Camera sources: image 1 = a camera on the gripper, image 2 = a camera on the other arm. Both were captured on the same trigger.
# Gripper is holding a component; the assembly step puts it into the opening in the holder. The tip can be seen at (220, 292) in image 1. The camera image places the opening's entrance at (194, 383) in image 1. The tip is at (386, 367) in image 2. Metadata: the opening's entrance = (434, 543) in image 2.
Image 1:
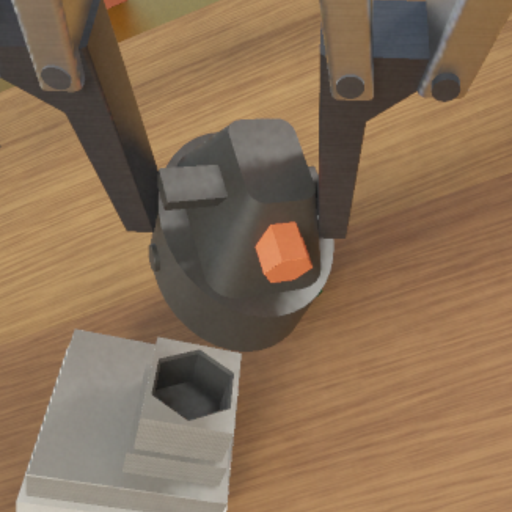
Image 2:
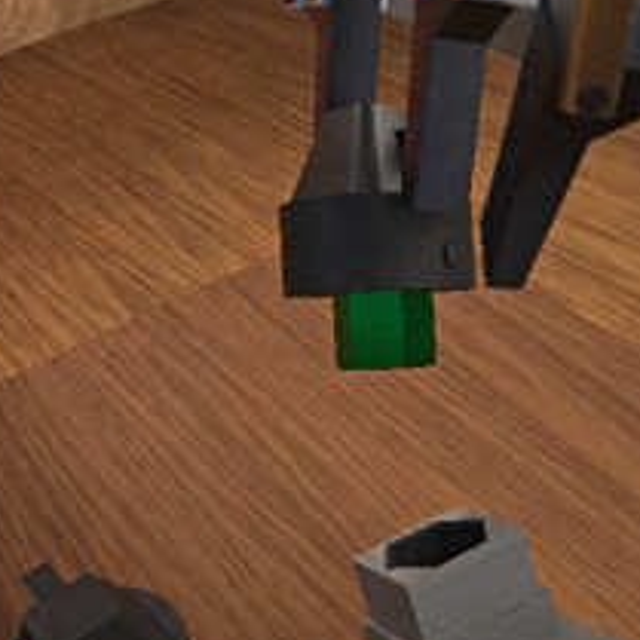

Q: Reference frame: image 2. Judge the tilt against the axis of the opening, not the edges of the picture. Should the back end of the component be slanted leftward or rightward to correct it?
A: It should be slanted leftward.
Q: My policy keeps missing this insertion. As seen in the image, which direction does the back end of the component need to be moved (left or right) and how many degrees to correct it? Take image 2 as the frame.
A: Left, 14 degrees
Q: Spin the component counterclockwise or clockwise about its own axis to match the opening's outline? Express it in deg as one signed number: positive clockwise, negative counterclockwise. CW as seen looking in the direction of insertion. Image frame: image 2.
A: 23
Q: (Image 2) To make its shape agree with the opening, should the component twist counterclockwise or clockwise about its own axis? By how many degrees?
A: 23° clockwise
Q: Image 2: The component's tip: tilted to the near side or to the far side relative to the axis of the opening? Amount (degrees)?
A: 8° to the near side
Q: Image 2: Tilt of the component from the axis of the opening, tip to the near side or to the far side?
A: near side
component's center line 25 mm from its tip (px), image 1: (237, 247)
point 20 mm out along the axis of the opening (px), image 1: (205, 346)
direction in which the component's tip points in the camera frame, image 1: [-0.31, 0.42, 0.86]
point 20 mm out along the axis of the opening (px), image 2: (412, 469)
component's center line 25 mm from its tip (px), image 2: (380, 260)
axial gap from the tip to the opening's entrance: 45.5 mm
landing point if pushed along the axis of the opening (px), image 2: (439, 542)
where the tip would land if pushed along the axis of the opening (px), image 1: (192, 385)
